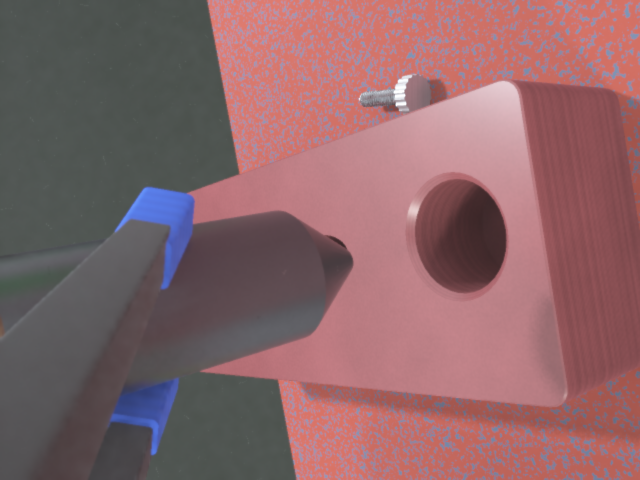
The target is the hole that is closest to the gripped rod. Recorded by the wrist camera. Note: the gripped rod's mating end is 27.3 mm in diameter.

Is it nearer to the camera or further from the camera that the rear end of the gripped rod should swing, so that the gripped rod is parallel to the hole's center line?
nearer
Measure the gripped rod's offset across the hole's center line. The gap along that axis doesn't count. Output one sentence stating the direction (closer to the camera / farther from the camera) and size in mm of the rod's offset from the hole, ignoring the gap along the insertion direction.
The rod is 2.3 mm closer to the camera.
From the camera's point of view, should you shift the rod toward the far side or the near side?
The far side
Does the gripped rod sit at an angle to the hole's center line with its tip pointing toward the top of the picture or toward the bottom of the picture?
up
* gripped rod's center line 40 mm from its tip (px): (182, 299)
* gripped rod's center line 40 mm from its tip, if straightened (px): (183, 286)
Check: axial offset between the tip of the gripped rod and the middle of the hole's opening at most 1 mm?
no
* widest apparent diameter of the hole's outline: 115 px
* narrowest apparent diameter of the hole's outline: 90 px
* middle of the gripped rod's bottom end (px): (345, 260)
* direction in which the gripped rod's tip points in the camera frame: [0.79, -0.16, 0.59]
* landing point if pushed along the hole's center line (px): (460, 241)
